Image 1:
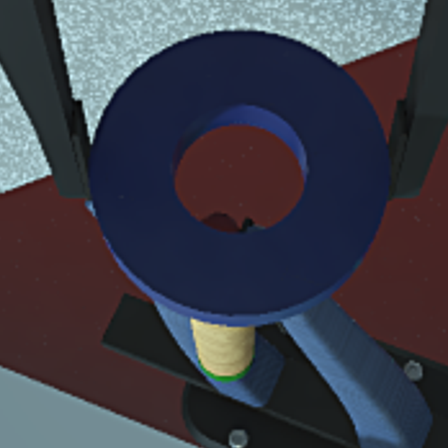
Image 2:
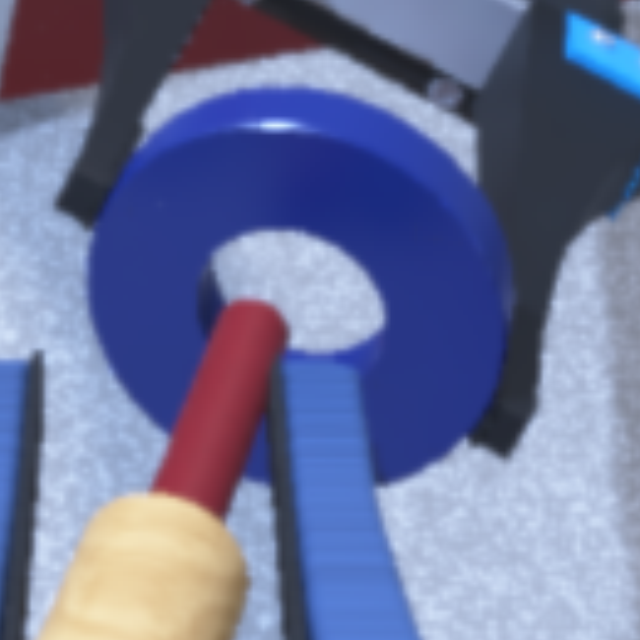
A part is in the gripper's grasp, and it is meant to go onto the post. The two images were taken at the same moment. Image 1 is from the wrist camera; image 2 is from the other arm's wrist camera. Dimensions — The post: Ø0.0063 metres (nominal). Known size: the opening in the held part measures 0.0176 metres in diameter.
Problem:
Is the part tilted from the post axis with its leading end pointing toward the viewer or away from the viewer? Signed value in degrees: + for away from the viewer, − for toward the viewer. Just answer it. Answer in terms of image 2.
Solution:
0
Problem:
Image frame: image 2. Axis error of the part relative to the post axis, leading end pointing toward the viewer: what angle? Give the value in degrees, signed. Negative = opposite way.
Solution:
0
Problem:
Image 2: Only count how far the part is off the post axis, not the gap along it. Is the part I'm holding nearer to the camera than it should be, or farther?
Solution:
It's farther than it should be.
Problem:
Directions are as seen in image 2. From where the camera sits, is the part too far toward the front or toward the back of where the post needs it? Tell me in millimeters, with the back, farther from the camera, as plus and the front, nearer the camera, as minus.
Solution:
+4.5 mm
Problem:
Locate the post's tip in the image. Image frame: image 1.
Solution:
(217, 232)
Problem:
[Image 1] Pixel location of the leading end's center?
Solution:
(239, 185)
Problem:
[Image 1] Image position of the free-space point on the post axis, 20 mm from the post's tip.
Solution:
(214, 190)
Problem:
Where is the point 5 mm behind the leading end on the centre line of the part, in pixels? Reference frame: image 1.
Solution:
(239, 173)
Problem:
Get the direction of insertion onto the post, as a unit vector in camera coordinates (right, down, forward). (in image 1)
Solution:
[0.00, 0.24, 0.97]
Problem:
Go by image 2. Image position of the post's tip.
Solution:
(255, 326)
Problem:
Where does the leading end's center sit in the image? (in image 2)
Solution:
(289, 315)
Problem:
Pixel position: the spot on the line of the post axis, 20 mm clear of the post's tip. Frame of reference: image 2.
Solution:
(300, 206)
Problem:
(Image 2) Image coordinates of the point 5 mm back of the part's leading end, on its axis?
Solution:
(299, 285)
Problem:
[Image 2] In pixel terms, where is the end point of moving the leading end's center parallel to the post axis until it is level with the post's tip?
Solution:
(267, 377)
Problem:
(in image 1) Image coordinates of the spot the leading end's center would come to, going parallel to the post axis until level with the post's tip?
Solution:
(239, 205)
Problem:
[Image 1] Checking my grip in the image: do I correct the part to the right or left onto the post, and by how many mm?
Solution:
Left, 3.2 mm
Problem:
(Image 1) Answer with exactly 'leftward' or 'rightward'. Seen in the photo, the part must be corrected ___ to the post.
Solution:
leftward
